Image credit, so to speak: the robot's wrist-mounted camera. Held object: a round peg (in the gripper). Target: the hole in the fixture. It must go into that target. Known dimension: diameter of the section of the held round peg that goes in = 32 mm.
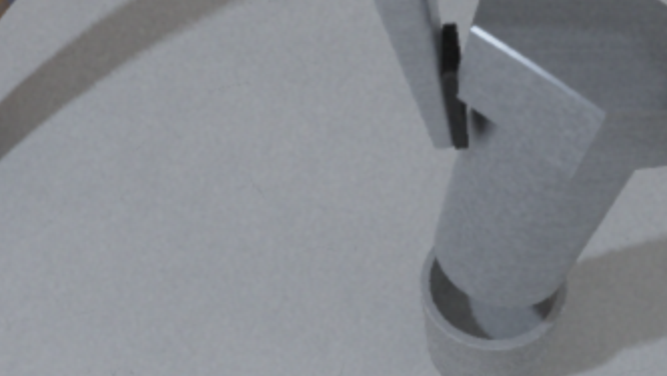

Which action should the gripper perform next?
Tilt the round peg's rear end 10° to the left and 4° toward the viewer, pivoting on its bottom. Shift the round peg 0.7 mm to the left and 0.8 mm toward the viewer. Then push it straight in.
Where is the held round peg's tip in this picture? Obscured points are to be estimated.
(500, 251)
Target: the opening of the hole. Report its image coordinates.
(494, 280)
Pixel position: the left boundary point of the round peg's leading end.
(441, 238)
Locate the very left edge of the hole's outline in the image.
(429, 273)
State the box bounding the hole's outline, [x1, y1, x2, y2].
[429, 226, 558, 339]
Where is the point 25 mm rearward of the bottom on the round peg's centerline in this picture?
(531, 183)
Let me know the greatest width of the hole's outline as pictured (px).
129
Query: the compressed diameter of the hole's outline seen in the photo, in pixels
113
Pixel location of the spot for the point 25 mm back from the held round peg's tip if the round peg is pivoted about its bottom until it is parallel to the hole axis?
(508, 186)
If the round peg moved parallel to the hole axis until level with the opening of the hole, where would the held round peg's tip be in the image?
(497, 277)
